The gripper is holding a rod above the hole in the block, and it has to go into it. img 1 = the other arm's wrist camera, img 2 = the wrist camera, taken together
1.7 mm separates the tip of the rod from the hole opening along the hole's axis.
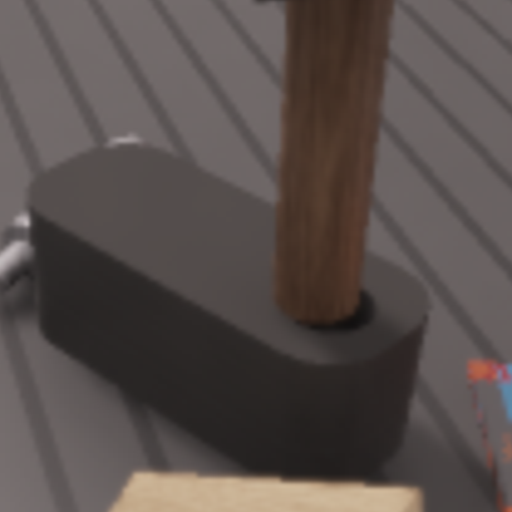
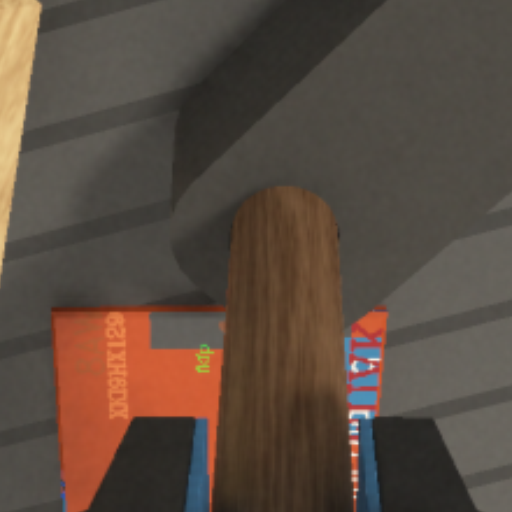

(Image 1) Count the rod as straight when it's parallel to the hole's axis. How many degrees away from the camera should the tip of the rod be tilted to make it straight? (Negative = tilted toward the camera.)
-3°

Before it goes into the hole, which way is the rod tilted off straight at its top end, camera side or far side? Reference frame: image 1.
Camera side

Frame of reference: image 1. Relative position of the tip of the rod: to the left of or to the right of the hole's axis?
Left

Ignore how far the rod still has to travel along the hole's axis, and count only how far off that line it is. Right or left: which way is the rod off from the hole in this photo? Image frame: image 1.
It's off to the left.
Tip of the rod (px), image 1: (316, 295)
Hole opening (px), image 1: (330, 305)
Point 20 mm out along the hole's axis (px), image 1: (345, 183)
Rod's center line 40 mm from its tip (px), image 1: (337, 30)
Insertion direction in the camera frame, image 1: [-0.04, 0.72, 0.70]
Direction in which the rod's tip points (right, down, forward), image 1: [-0.01, 0.68, 0.73]
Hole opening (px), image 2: (284, 240)
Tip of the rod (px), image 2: (284, 232)
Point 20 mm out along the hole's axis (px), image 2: (292, 338)
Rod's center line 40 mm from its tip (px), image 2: (283, 447)
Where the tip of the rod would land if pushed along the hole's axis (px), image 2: (284, 224)
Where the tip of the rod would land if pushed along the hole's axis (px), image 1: (314, 305)

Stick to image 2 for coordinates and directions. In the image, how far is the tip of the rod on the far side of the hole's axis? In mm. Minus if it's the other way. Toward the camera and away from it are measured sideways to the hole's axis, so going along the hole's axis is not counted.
-2.2

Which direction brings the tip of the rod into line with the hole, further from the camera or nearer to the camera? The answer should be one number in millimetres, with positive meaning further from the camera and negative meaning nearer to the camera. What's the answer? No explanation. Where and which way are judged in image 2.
2.2
